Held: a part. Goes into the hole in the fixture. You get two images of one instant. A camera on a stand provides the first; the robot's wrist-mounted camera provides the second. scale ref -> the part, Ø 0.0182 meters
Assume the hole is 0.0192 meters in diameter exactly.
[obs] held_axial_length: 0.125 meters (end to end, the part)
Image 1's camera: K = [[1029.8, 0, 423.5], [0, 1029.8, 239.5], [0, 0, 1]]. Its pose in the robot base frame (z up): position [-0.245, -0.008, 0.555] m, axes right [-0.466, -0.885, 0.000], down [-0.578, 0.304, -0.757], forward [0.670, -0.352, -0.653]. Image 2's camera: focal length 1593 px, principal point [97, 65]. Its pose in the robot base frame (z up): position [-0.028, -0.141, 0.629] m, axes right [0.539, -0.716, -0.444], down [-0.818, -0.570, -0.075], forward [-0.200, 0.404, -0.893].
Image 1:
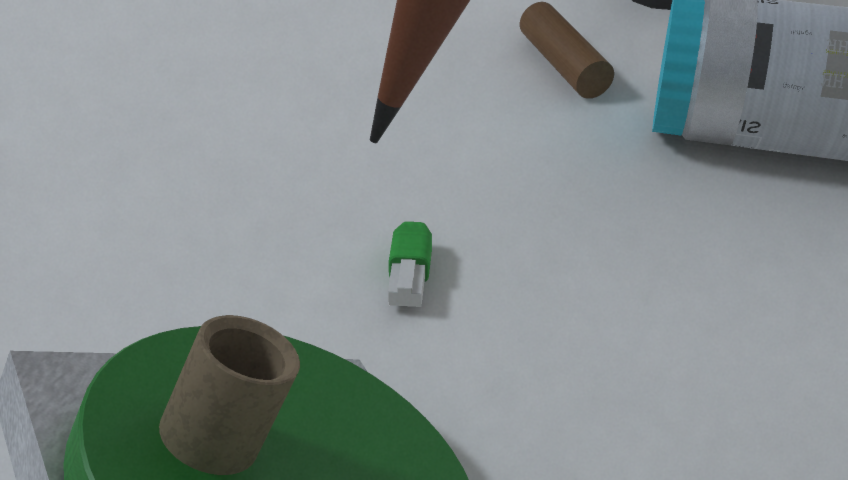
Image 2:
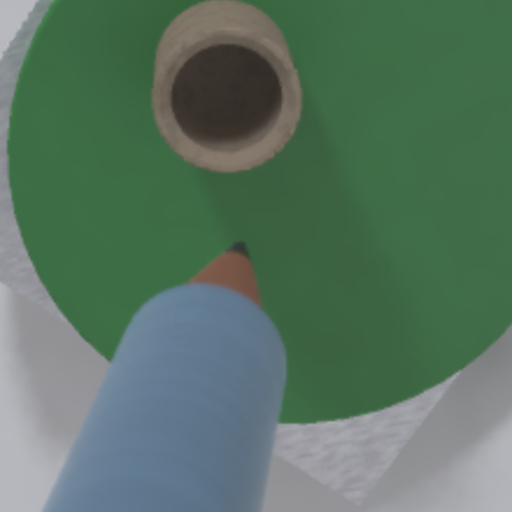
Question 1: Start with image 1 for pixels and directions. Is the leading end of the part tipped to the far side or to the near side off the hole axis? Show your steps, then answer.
If it were straight, the part would be seen about 70° from end-on
It's seen about 62° from end-on
Its back end leans 70 - 62 = 8° to the near side, so its leading end points to the far side
Final answer: Far side

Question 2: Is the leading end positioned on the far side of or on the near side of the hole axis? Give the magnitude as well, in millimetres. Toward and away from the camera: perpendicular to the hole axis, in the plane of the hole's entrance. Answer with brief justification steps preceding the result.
Image 1: leading end at [373, 140], hole at [250, 347]
Image 2: leading end at [240, 247], hole at [226, 101]
Let g be the gap along the axis, d the offset away from image 1's camera, and s the offset to the right in image 1
s ≈ 5.5 mm
In image 1 it looks 50.2 mm out along the axis: 0.83 g + 0.55 d - 0.01 s = 50.2
In image 2 it looks -0.7 mm across the axis (right is positive): 0.98 d + 0.22 s = -0.7
Solving: g = 61.8 mm, d = -1.9 mm
Final answer: Near side, 1.9 mm

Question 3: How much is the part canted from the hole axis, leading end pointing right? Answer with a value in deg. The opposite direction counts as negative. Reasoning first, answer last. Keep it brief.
Leading end at [373, 140]
30 mm back along its center line: [424, 15]
If it were straight, that would be at [433, 13]
The difference has a component of 7.6 px left
At about 5.04 px/mm, that's 7.6 / 5.04 = 1.5 mm
Its back end leans asin(1.5 / 30) = 3° that way, so its leading end points right
Final answer: +3
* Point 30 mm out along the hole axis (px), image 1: [297, 245]
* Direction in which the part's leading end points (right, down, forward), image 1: [-0.36, 0.77, 0.52]
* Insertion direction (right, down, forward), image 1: [-0.42, 0.81, 0.41]
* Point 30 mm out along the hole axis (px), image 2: [232, 145]
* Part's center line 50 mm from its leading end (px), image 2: [192, 396]
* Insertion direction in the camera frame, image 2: [0.05, -0.21, 0.98]
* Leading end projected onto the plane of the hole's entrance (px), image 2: [226, 133]
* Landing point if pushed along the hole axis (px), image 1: [269, 361]

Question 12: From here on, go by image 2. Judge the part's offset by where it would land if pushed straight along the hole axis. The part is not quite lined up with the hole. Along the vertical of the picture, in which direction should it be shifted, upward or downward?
Upward
